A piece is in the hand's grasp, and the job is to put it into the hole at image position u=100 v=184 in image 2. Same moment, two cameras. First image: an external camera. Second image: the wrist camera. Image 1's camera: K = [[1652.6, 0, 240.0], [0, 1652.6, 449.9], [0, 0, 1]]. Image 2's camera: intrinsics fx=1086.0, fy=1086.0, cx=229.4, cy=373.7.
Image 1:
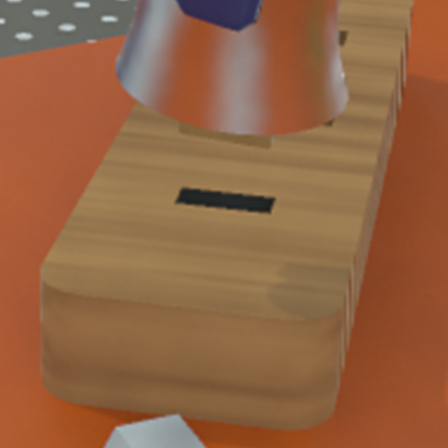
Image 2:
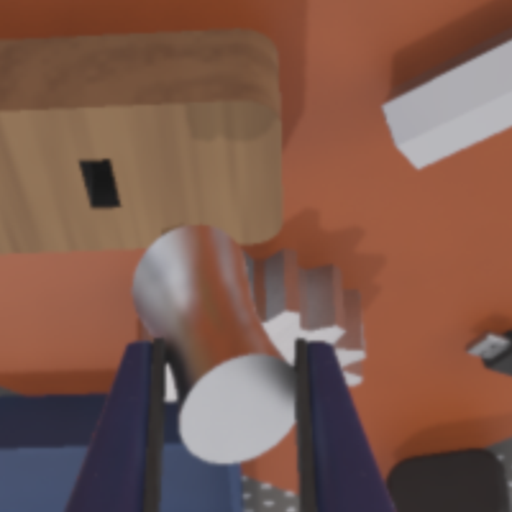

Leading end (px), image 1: [227, 131]
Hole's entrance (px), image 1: [225, 200]
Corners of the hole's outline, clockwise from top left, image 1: [181, 187], [276, 197], [270, 214], [174, 203]
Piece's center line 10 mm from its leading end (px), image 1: [233, 65]
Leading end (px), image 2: [175, 249]
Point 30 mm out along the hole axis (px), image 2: [91, 340]
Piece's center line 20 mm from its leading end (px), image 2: [215, 346]
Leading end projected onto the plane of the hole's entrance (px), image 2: [176, 174]
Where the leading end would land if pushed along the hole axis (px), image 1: [221, 244]
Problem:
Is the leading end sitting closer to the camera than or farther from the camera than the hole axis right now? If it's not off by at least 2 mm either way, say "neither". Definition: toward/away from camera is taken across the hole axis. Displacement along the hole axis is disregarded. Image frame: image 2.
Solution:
Closer
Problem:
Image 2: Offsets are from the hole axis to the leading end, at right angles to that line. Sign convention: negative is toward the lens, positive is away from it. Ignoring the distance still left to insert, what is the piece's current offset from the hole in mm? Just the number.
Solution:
-3.6
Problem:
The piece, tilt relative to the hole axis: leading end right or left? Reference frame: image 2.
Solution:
Left
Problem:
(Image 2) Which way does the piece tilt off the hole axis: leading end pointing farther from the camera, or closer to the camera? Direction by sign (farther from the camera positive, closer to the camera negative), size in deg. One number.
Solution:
8
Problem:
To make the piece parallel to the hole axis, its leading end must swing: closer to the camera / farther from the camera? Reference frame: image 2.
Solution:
Closer
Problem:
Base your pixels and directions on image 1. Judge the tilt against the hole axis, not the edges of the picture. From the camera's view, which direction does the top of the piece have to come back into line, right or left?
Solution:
Left
